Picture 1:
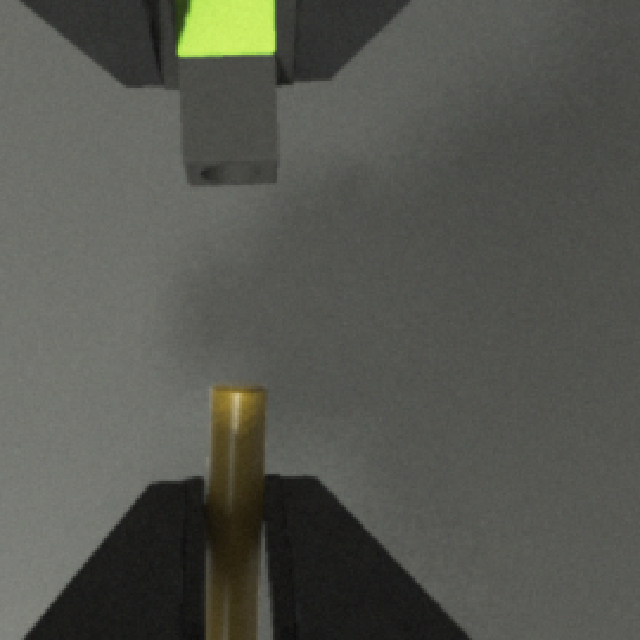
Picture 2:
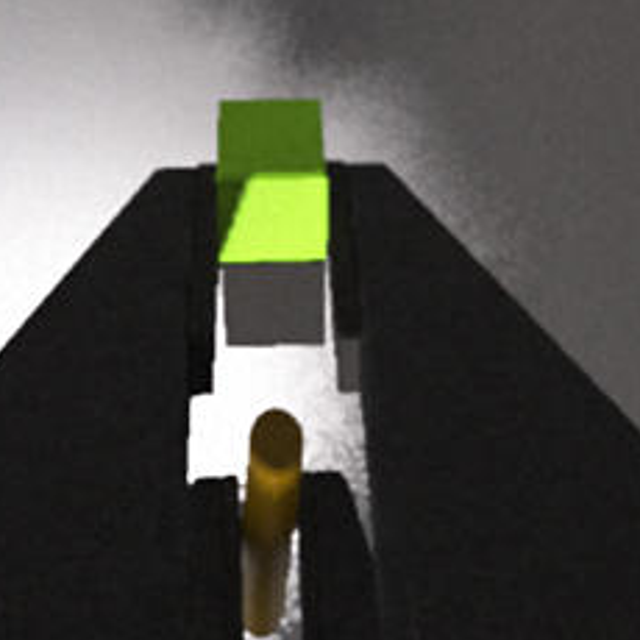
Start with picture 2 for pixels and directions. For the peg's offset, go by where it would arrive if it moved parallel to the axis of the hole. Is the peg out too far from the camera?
Yes
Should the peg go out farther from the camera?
No
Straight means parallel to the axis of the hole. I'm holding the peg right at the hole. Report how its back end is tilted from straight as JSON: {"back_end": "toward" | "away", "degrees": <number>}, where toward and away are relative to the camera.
{"back_end": "away", "degrees": 8}
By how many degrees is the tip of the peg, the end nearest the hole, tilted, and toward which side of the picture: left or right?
4° to the right
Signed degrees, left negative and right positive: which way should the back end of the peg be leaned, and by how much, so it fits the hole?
+4°
